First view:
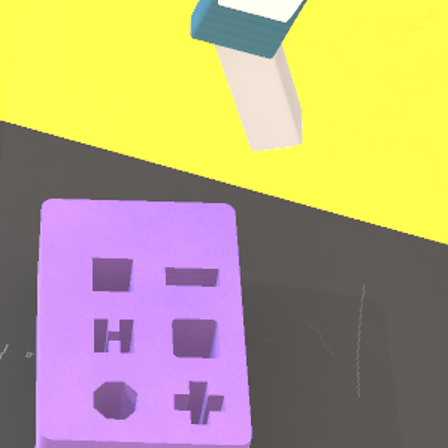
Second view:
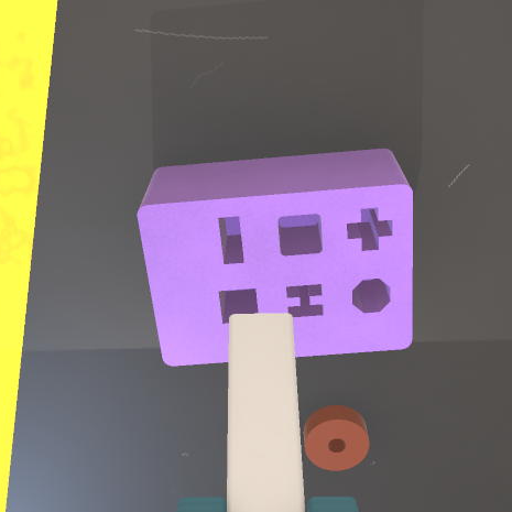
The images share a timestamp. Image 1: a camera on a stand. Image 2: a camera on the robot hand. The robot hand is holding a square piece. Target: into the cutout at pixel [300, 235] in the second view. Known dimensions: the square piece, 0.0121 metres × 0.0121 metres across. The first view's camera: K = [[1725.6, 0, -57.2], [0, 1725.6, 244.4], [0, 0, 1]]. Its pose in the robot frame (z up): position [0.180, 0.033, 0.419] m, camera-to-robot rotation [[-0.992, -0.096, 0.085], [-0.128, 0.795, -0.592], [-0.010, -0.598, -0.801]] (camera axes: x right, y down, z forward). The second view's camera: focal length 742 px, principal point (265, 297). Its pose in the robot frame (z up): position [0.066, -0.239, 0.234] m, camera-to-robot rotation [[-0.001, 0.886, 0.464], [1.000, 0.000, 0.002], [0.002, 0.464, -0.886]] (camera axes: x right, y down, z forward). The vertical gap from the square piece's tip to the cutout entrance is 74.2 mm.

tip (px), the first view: (276, 128)
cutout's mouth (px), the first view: (195, 338)
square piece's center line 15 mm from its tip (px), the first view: (262, 87)
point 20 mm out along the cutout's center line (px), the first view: (204, 295)
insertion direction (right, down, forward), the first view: [0.01, 0.60, 0.80]
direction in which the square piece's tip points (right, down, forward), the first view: [0.35, 0.58, 0.74]
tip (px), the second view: (260, 333)
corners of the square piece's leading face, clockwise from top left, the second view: (228, 314), (292, 312), (291, 352), (231, 353)
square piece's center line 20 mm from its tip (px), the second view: (263, 421)
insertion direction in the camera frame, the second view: [0.00, -0.46, 0.89]
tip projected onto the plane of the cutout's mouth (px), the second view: (261, 200)
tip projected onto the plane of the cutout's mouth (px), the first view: (236, 308)
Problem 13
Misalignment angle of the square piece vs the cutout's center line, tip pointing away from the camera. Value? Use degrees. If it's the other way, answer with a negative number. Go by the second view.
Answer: -20
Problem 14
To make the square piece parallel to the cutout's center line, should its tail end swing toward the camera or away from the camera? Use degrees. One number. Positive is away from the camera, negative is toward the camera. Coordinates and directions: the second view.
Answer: -20
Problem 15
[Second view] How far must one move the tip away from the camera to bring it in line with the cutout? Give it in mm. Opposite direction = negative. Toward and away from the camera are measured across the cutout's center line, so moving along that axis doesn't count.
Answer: 11
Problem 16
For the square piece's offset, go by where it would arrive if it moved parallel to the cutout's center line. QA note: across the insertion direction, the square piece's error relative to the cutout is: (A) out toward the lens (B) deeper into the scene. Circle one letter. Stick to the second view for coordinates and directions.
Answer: A
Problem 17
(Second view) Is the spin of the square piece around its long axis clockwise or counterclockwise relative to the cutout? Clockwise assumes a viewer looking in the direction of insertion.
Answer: clockwise
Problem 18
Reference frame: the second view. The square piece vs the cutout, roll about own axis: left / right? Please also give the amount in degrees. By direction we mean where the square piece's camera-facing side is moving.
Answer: 5° right
